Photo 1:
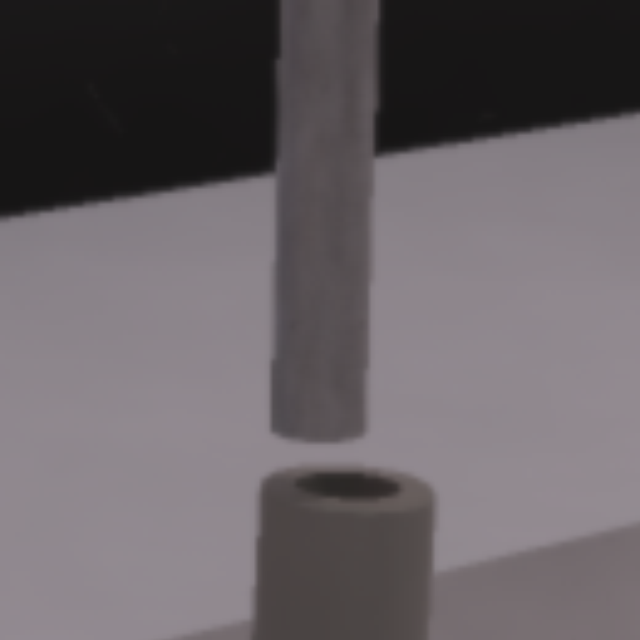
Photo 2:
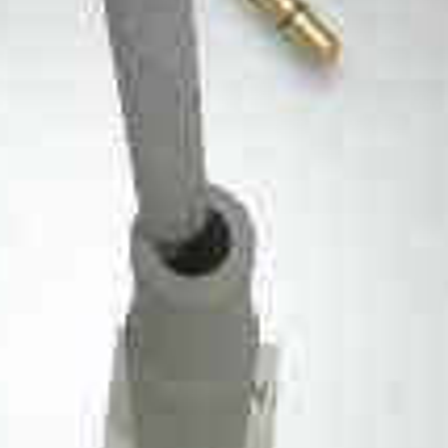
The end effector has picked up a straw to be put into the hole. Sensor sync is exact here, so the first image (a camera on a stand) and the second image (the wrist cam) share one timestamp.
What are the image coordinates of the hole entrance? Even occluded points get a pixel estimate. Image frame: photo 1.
[348, 485]

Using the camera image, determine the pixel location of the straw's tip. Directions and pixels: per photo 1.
[318, 430]

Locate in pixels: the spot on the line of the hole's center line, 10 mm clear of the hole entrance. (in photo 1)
[354, 366]

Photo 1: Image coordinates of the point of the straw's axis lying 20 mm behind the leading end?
[324, 191]

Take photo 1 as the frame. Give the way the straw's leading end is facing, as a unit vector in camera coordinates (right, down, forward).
[-0.02, 0.99, 0.17]

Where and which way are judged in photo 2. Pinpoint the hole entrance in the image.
[192, 239]

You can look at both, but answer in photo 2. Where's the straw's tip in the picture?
[173, 207]

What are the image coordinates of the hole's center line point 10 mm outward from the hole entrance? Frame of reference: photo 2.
[193, 207]

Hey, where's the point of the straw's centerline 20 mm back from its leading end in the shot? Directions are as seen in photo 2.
[164, 136]

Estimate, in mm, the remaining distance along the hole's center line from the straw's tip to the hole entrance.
4.8 mm

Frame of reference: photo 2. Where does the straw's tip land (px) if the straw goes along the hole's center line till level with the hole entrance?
[173, 222]

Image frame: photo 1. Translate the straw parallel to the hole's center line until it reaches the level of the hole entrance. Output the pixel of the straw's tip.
[315, 486]

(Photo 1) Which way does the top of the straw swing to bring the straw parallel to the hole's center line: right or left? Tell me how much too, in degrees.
1° right

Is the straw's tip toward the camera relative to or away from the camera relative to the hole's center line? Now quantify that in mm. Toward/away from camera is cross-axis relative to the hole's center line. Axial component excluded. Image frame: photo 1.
1.1 mm toward

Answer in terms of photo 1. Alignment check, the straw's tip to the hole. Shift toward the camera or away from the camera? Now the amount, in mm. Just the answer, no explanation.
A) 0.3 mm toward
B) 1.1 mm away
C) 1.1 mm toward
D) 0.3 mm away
B

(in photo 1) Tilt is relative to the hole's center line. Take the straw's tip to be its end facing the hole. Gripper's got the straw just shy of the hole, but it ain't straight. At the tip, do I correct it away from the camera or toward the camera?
Toward

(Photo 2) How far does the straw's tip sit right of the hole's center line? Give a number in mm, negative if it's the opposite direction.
-2.2

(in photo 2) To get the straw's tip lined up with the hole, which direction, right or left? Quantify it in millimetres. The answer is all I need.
2.2 mm right
